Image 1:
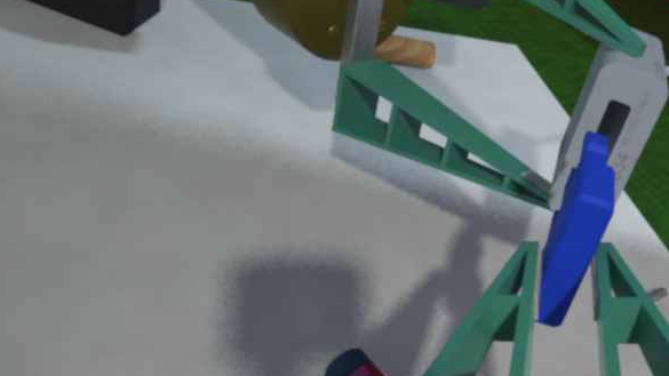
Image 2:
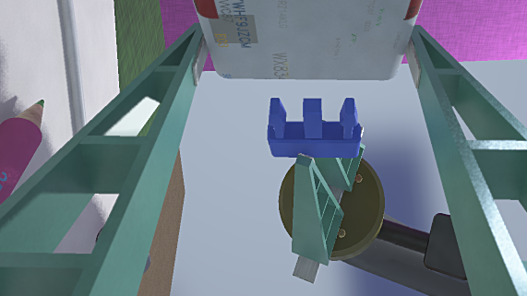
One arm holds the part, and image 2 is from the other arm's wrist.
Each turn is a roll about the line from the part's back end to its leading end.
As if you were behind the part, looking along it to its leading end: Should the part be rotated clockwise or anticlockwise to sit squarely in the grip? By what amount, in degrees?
19.0° anticlockwise
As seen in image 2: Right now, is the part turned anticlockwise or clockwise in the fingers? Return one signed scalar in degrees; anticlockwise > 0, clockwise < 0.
19.0
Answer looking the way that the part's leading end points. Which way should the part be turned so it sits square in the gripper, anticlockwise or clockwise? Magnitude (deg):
19.0° anticlockwise
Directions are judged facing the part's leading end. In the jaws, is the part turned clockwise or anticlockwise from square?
anticlockwise
